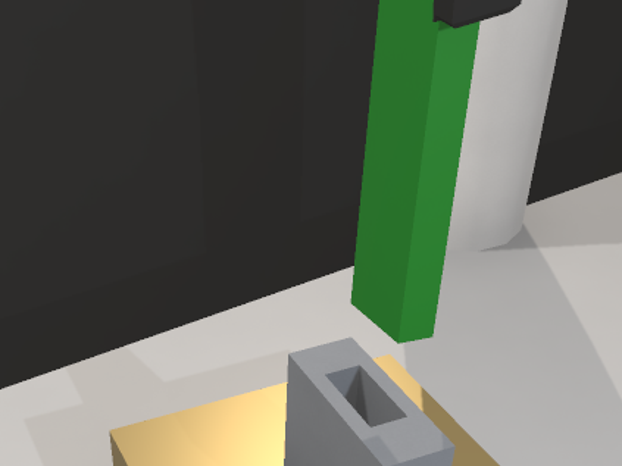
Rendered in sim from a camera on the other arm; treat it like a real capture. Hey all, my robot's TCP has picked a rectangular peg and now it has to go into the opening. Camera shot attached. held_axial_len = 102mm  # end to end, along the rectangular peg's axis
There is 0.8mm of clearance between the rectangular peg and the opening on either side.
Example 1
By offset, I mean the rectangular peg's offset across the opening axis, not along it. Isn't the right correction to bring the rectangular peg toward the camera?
No

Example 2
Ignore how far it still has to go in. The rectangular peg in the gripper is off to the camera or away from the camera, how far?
To the camera, 2.5 mm.

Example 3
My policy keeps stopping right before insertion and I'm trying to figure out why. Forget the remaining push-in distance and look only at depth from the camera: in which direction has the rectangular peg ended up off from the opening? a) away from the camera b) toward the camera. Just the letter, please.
b

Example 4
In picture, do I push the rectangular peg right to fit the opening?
No

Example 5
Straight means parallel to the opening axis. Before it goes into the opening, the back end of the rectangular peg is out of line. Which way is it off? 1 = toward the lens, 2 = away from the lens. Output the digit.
2
